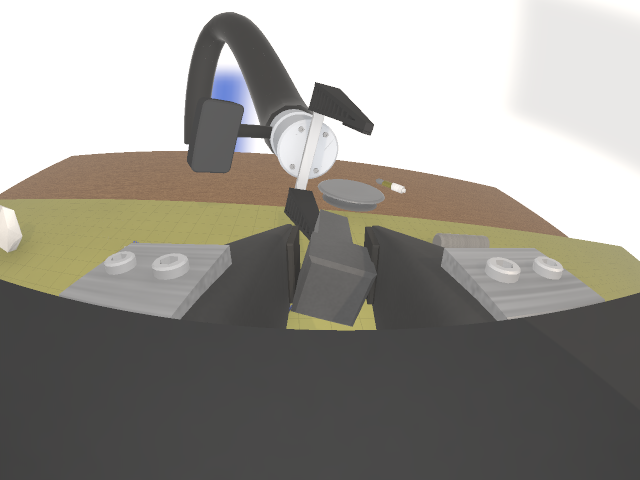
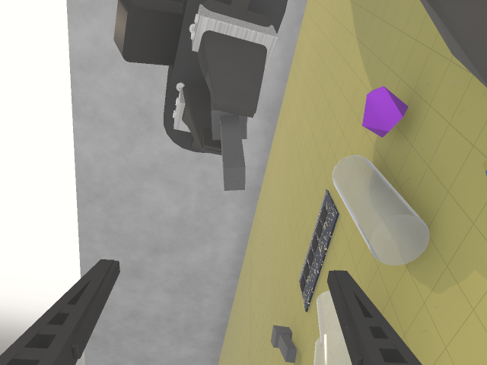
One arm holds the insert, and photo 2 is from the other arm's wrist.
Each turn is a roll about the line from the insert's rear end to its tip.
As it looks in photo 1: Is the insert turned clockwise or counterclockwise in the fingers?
clockwise

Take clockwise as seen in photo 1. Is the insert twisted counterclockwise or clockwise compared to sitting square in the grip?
clockwise

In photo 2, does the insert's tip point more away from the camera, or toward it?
toward

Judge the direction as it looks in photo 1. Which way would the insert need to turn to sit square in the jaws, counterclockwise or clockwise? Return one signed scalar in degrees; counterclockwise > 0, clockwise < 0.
17

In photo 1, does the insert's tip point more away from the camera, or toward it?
away

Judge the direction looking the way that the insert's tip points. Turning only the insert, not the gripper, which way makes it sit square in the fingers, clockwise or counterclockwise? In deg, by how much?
counterclockwise, 17 deg
